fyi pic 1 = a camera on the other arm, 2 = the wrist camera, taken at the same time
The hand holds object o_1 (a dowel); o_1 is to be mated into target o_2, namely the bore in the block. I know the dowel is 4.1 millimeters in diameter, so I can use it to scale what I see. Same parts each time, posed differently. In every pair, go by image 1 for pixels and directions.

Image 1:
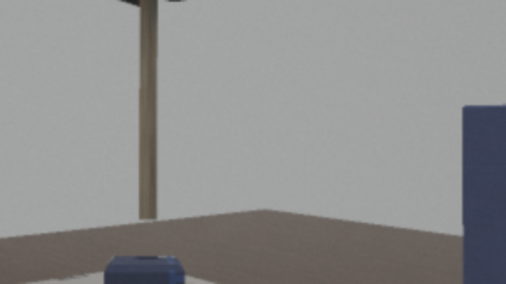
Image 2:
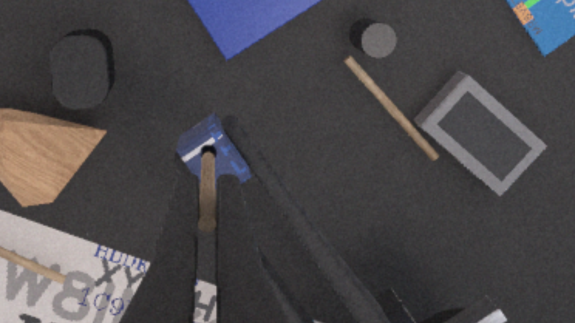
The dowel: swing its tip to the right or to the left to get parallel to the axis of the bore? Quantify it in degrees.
0 deg
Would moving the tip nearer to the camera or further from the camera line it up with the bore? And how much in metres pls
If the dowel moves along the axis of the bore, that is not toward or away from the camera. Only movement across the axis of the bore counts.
0.0000 m
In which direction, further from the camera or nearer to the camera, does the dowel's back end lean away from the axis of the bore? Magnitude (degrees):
0 deg
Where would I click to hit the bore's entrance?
(147, 258)

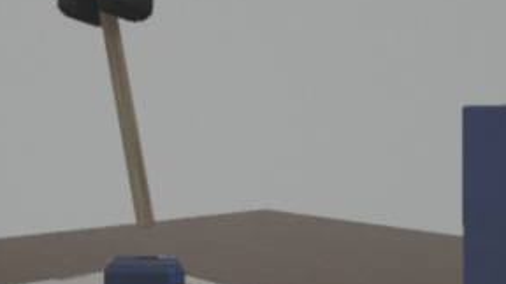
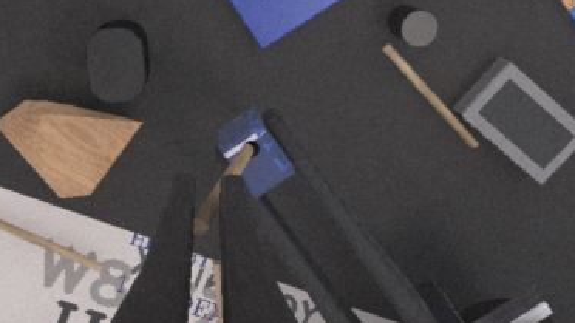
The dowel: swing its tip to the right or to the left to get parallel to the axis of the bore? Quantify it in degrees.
left, 10 deg
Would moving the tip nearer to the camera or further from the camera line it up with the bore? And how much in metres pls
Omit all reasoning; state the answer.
nearer, 0.0020 m
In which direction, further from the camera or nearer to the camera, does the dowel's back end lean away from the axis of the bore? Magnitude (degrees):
further, 6 deg
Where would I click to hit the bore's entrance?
(147, 258)

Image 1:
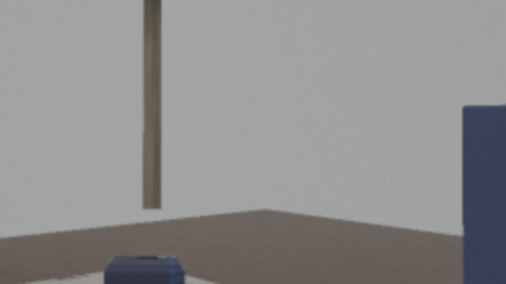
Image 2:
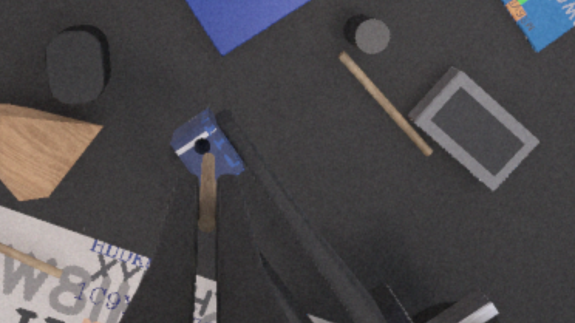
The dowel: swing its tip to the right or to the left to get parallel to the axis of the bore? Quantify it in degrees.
0 deg
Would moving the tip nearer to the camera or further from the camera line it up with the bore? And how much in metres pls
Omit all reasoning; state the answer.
further, 0.0029 m
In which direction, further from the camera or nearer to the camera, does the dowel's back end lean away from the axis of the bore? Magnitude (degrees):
0 deg
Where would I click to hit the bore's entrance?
(147, 258)

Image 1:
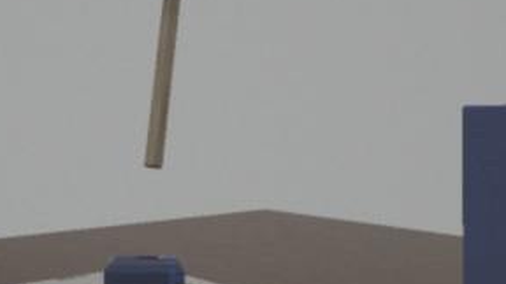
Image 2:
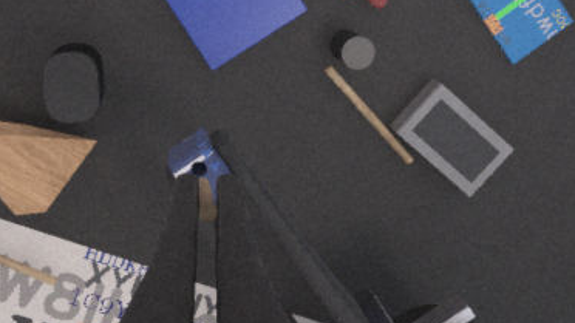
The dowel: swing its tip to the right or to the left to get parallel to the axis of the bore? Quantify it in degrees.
right, 6 deg
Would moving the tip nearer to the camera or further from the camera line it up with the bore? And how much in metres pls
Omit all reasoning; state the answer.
nearer, 0.0001 m
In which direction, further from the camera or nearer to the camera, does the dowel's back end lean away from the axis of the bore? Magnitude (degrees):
further, 10 deg
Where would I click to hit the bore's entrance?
(147, 258)

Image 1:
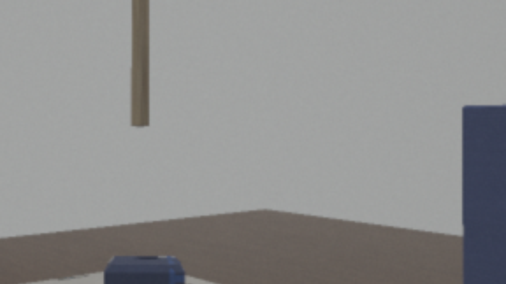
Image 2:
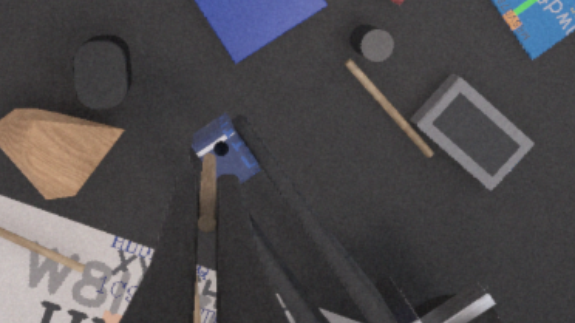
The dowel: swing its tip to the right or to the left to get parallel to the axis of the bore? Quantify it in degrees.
0 deg
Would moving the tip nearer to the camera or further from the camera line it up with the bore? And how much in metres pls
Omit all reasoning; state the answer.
nearer, 0.0048 m
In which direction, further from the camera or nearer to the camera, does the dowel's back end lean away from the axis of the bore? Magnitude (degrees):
0 deg
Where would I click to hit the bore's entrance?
(147, 258)
